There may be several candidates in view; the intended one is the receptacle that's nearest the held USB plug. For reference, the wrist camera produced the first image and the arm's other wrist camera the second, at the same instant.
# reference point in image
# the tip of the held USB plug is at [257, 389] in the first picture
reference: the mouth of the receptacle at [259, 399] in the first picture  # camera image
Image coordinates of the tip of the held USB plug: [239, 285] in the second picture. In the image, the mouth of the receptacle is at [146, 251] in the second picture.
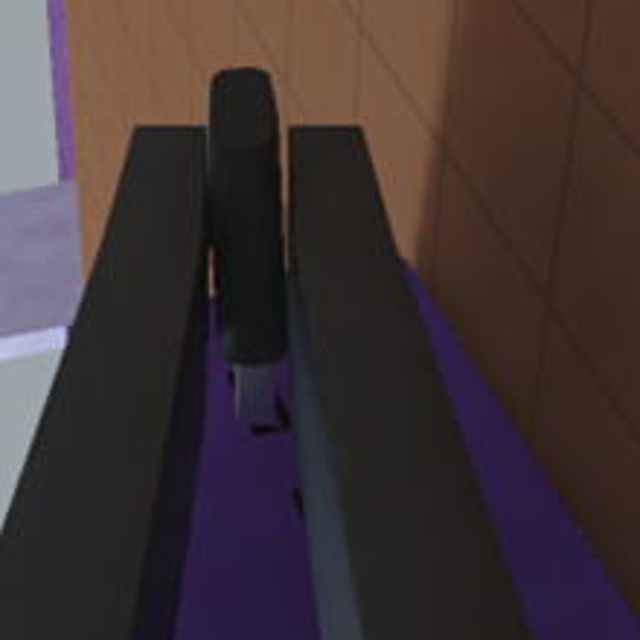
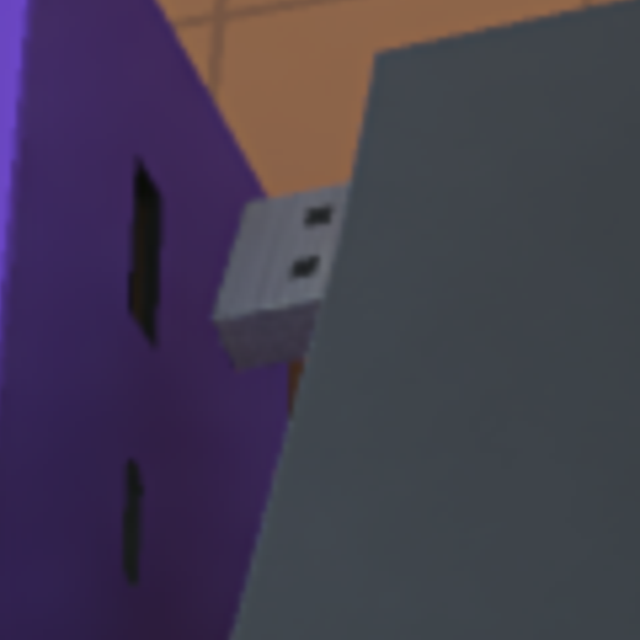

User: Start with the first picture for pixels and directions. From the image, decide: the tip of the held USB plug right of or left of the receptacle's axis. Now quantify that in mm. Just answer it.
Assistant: 0 mm

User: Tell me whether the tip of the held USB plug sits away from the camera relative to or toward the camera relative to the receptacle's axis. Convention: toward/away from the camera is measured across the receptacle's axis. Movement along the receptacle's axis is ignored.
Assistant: Toward

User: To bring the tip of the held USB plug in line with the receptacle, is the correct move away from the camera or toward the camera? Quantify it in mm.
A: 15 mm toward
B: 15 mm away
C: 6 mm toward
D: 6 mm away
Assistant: D

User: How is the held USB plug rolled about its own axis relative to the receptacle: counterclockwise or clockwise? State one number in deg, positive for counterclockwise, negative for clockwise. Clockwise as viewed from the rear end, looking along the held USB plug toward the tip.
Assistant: -17.3

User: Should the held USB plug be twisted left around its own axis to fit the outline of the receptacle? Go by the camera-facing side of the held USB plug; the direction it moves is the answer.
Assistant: No

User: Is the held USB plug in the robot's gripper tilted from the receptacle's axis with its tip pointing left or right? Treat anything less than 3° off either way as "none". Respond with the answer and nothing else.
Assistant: none

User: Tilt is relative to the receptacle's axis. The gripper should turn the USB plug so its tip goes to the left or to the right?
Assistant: So the tip goes to the left.

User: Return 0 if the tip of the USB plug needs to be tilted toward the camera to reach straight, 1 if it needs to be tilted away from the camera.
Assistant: 0
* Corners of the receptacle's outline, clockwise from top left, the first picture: [225, 371], [263, 363], [294, 428], [254, 437]
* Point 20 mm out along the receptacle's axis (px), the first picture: [258, 273]
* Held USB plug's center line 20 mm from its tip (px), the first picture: [249, 264]
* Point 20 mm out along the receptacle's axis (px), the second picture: [440, 191]
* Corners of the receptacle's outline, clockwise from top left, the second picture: [135, 151], [163, 197], [156, 354], [127, 309]
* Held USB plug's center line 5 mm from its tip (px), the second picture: [313, 271]
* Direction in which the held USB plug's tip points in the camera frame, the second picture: [-0.95, 0.20, 0.22]
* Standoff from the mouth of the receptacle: 7 mm
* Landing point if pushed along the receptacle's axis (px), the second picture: [130, 307]
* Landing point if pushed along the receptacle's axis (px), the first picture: [257, 433]
